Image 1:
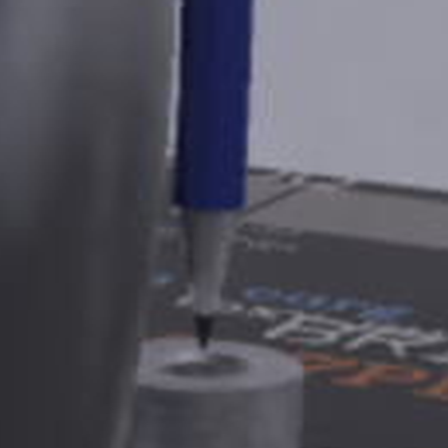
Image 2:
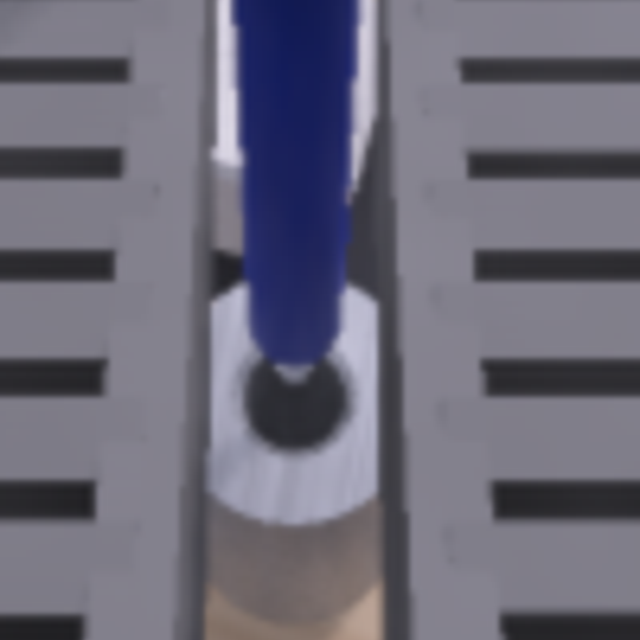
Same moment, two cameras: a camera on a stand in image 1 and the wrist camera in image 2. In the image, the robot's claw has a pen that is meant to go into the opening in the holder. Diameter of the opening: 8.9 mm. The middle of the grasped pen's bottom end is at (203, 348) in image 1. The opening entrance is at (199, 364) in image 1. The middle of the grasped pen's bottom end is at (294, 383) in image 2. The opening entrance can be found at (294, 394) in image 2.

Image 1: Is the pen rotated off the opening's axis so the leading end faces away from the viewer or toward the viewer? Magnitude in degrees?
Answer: 0°
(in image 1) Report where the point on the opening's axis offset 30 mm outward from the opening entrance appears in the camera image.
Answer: (209, 78)
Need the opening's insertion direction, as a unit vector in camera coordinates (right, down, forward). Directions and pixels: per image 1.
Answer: [-0.03, 0.98, 0.20]
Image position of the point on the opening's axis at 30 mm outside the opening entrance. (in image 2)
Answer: (294, 262)
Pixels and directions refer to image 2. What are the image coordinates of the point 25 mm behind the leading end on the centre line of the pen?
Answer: (294, 272)
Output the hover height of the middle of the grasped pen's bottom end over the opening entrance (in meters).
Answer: 0.0018
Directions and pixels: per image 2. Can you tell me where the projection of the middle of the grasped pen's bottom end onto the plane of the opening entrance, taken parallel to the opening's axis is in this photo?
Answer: (294, 390)
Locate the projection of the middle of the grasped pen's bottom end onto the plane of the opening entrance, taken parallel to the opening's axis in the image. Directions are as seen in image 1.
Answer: (202, 365)
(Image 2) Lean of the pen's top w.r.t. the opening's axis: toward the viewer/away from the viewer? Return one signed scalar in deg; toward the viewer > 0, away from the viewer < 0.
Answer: 0
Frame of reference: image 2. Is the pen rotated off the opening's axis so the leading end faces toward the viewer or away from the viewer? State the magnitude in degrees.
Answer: 0°
